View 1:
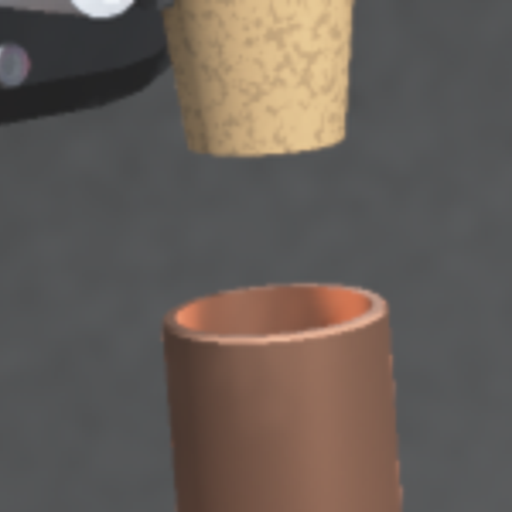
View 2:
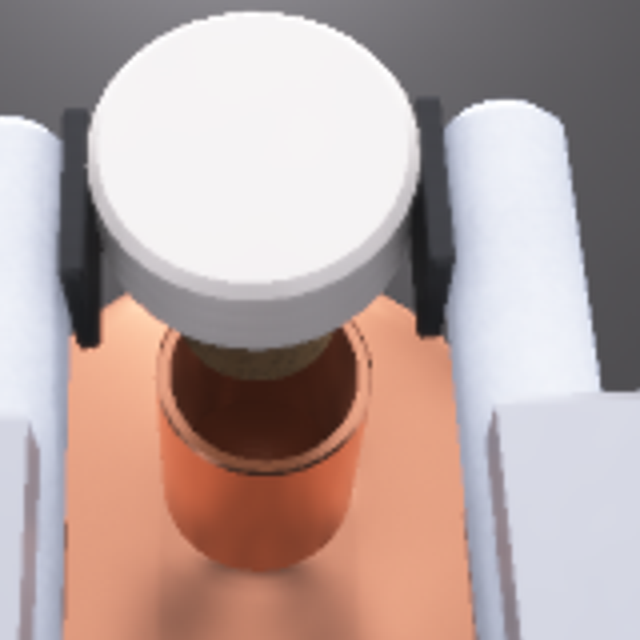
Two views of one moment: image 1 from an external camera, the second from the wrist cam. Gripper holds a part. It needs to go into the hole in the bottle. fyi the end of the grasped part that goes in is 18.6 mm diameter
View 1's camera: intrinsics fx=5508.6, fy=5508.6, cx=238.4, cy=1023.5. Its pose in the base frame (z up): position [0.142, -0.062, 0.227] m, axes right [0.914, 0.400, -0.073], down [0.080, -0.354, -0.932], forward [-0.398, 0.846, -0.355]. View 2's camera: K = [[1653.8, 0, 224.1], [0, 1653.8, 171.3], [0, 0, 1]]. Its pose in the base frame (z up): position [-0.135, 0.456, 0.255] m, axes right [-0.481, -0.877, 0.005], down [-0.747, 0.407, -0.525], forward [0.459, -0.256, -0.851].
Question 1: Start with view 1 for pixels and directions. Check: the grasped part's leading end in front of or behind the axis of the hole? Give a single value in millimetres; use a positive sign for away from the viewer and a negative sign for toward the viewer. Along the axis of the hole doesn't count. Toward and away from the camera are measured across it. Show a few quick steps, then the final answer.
View 1: tip at (265, 141), hole at (274, 310)
View 2: tip at (257, 305), hole at (264, 371)
Let g be the gap along the axis, d the offset away from view 1's camera, and s the offset to the right in view 1
s ≈ 0.3 mm
In view 1 it looks 16.2 mm out along the axis: 0.97 g + 0.23 d = 16.2
In view 2 it looks 6.1 mm out along the axis: 0.42 g - 0.76 d + 0.5 s = 6.1
Solving: g = 16.4 mm, d = 1.2 mm
So: 1.2
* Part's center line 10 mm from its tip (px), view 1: (259, 37)
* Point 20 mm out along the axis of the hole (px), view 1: (259, 107)
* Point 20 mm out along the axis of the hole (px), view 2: (269, 279)
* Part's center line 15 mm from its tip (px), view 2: (255, 229)
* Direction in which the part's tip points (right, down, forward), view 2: [0.03, 0.50, 0.87]
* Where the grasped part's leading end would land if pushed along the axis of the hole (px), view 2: (254, 378)
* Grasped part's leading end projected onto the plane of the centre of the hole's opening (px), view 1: (277, 307)

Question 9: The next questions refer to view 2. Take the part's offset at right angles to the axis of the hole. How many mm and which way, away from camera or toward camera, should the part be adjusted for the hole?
0.8 mm away from the camera.

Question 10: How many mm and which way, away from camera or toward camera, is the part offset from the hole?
0.8 mm toward the camera.
